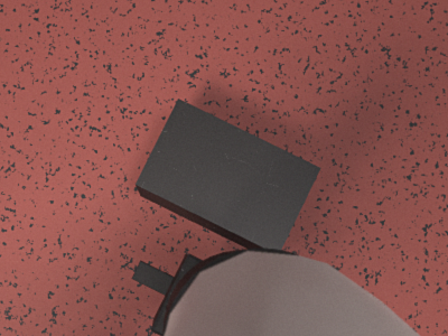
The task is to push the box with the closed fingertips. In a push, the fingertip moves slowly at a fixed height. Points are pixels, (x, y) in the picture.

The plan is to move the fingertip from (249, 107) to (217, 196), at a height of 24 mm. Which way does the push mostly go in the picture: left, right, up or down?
down

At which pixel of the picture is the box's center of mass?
(222, 183)

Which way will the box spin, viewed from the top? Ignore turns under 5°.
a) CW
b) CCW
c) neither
c
